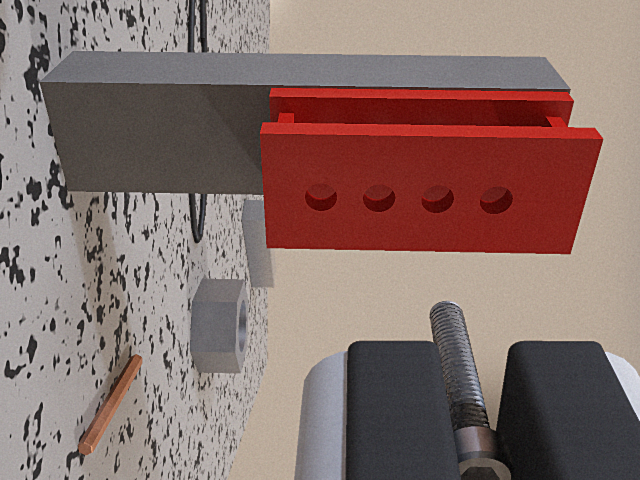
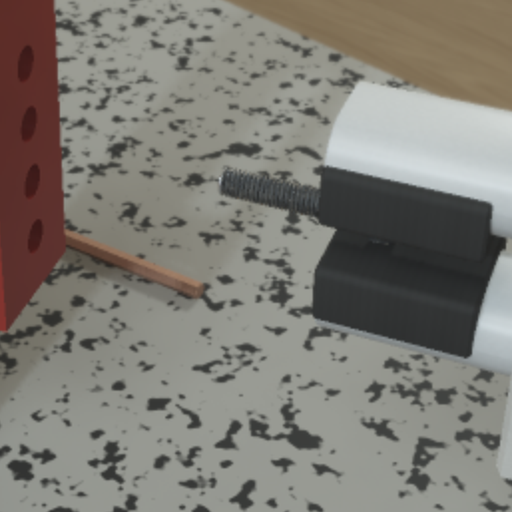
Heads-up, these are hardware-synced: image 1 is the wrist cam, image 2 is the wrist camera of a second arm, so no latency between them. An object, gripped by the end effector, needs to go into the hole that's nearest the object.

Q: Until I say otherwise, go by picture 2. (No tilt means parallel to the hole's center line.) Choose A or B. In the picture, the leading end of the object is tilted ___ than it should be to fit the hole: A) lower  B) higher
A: B

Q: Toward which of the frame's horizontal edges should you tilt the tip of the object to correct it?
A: Toward the bottom edge

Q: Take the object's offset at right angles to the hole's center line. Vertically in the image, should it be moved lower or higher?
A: Higher

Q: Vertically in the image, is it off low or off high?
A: Low

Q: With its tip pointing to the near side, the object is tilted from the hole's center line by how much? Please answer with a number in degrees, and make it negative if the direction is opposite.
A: -2.4

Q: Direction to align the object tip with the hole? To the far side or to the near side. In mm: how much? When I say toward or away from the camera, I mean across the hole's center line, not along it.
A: 0.6 mm to the near side

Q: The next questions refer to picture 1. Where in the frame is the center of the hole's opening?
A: (437, 199)

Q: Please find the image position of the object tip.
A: (445, 313)

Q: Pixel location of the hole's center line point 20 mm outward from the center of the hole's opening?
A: (452, 261)

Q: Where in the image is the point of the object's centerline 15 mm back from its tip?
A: (460, 386)

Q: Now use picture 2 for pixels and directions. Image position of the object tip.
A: (223, 180)

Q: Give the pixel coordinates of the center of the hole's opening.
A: (29, 124)

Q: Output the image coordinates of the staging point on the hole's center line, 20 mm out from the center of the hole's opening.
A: (141, 144)

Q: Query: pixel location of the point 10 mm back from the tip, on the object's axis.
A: (282, 194)

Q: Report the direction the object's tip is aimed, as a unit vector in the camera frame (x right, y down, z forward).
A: [-0.92, -0.21, 0.32]

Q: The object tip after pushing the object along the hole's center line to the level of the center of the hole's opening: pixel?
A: (26, 144)

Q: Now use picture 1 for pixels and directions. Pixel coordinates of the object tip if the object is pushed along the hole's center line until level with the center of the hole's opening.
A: (421, 193)

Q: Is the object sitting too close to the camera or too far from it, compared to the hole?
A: Too close

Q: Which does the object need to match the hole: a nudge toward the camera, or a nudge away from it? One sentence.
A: It needs a nudge away from the camera.
